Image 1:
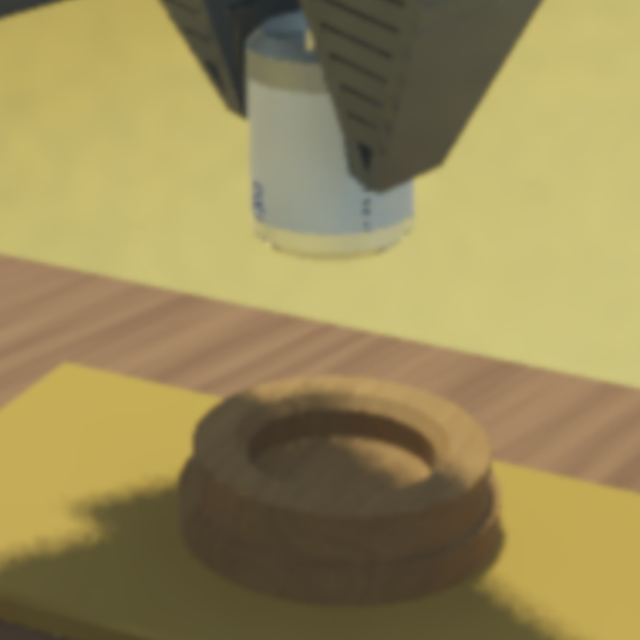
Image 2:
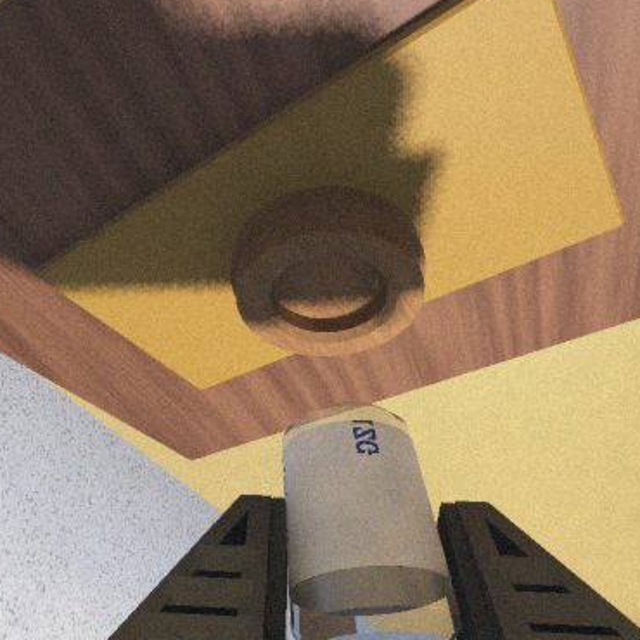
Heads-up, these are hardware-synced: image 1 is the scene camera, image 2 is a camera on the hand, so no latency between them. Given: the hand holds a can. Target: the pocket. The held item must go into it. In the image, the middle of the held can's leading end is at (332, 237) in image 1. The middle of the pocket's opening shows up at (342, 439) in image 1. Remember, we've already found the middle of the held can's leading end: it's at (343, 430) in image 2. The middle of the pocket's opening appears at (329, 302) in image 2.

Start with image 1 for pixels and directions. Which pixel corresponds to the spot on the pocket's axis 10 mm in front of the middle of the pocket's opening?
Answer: (345, 380)
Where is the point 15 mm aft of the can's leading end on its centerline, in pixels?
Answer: (331, 136)
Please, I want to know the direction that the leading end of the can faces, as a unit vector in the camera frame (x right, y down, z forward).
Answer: [0.01, 0.91, 0.41]
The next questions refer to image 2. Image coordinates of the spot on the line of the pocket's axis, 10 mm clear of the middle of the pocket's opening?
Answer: (332, 336)
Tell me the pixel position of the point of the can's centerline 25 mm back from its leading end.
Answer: (370, 597)
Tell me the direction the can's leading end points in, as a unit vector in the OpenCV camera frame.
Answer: [-0.01, -0.61, 0.79]
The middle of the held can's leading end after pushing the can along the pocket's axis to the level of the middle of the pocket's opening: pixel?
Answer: (328, 292)
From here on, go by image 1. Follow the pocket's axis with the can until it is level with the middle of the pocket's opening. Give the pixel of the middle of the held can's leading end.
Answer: (323, 446)
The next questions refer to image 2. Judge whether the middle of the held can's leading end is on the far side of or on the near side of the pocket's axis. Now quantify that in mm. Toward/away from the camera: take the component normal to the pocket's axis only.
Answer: Near side, 4 mm
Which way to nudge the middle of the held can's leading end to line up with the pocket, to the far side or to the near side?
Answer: Far side
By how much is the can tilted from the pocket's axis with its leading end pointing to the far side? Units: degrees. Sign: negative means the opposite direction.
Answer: +1.7
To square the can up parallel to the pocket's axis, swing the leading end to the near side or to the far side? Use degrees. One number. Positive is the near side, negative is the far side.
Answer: +1.7
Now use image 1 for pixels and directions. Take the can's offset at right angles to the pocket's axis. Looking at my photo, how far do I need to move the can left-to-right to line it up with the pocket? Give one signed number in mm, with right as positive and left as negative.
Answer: +3 mm
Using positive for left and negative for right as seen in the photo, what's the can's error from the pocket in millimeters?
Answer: +3 mm
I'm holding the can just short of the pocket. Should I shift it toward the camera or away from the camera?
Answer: I should shift it away from the camera.
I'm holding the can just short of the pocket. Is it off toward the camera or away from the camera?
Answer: It's off toward the camera.
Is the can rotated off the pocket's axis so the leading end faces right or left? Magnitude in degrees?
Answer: Right, 3.0°
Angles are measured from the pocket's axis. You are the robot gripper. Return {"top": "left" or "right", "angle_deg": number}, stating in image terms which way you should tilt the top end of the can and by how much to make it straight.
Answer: {"top": "right", "angle_deg": 3.0}
